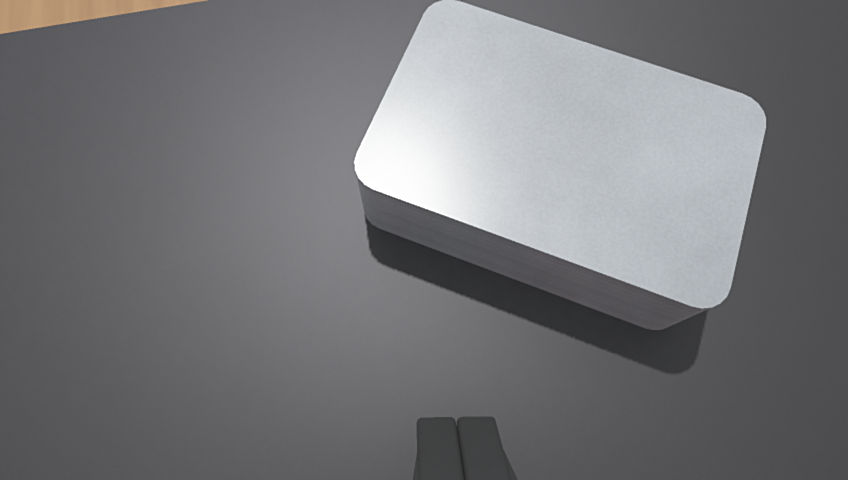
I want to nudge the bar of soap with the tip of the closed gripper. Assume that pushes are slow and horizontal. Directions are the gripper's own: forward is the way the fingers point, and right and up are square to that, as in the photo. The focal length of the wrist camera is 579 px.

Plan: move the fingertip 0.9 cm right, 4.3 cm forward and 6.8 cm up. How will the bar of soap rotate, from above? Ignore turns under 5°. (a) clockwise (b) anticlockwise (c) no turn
a
